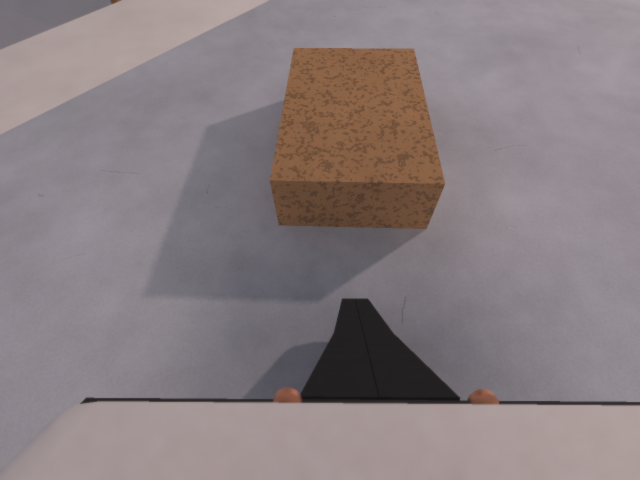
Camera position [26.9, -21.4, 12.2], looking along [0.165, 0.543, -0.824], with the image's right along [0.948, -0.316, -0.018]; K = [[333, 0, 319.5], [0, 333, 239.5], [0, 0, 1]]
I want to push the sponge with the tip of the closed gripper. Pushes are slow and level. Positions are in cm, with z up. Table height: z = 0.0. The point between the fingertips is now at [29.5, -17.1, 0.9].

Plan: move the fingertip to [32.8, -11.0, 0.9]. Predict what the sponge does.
It slides, and turns counterclockwise by about 5° (seen from above).

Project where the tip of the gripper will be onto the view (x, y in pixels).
[371, 171]

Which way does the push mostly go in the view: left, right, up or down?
up
